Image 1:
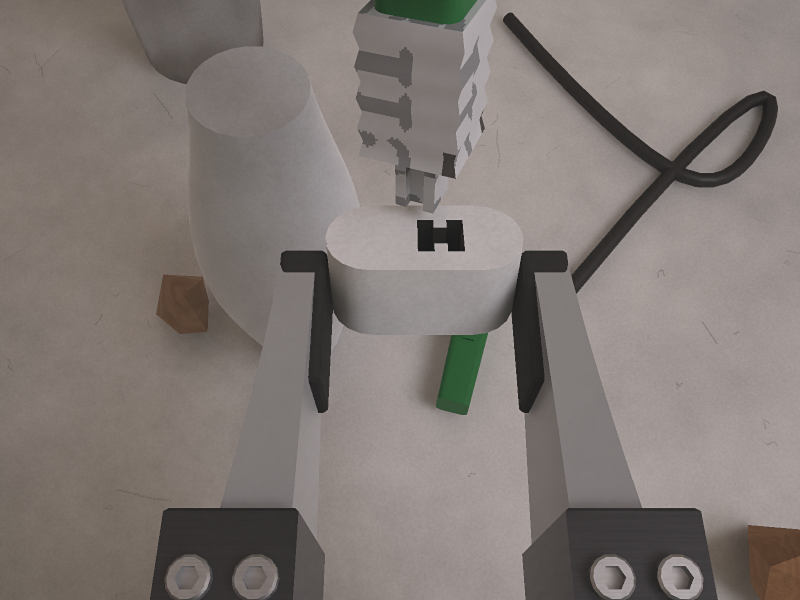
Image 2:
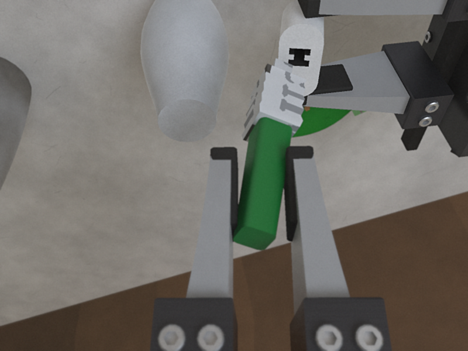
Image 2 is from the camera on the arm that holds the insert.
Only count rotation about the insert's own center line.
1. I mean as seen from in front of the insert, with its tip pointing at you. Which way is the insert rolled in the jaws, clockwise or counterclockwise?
counterclockwise
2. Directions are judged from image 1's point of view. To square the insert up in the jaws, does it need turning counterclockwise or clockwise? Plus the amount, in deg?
counterclockwise, 22°
